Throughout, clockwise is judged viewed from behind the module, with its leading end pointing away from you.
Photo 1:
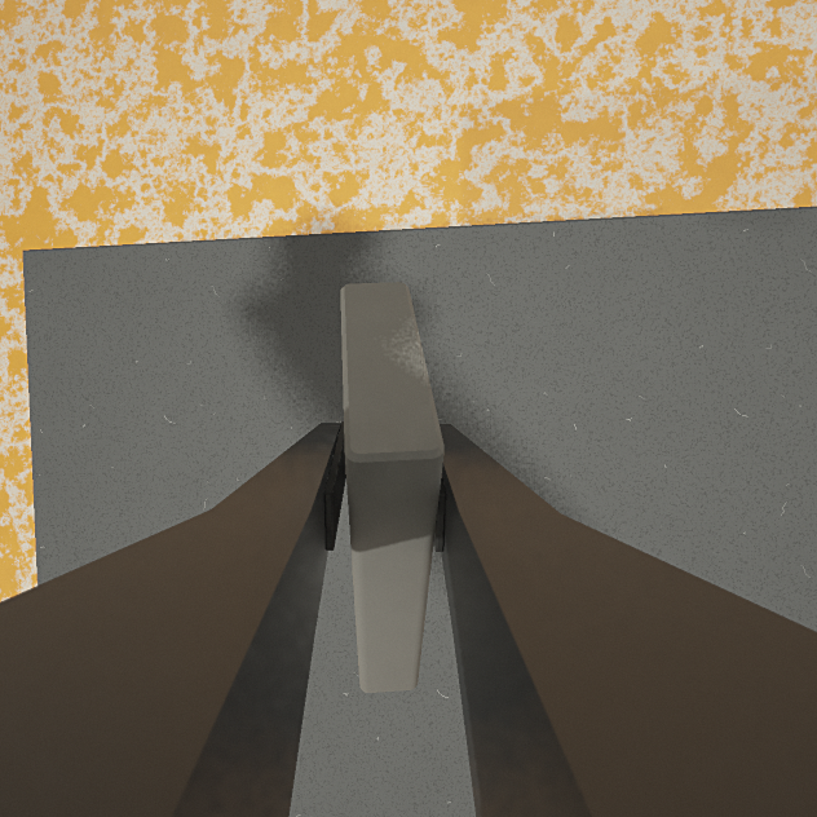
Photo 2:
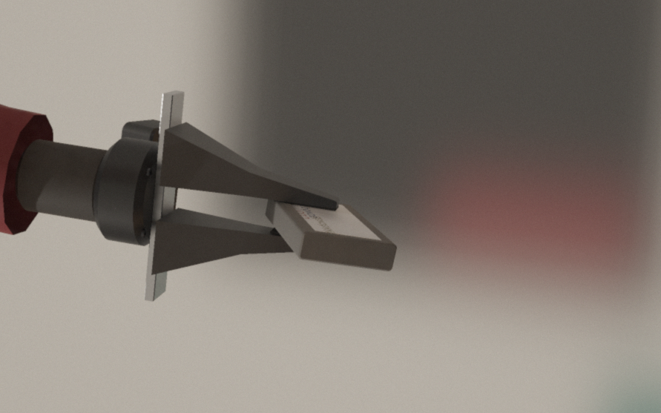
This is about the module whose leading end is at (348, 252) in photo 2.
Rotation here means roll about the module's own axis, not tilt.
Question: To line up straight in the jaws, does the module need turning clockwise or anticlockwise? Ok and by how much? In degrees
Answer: clockwise, 5 degrees

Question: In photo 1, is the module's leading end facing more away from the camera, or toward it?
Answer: away

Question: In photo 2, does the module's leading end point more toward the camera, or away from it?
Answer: toward
